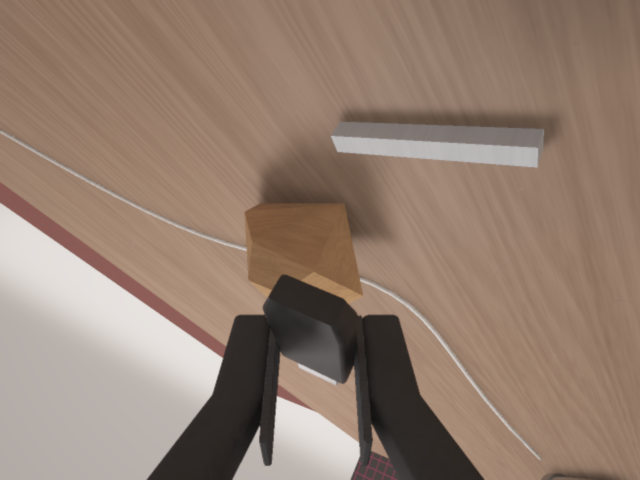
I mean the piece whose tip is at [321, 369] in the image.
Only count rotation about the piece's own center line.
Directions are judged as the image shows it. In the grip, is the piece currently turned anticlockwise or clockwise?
clockwise
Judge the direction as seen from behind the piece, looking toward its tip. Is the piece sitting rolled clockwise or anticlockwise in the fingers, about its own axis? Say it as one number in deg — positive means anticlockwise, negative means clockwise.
-26
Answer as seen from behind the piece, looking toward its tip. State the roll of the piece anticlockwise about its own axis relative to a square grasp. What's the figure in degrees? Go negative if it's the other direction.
-26
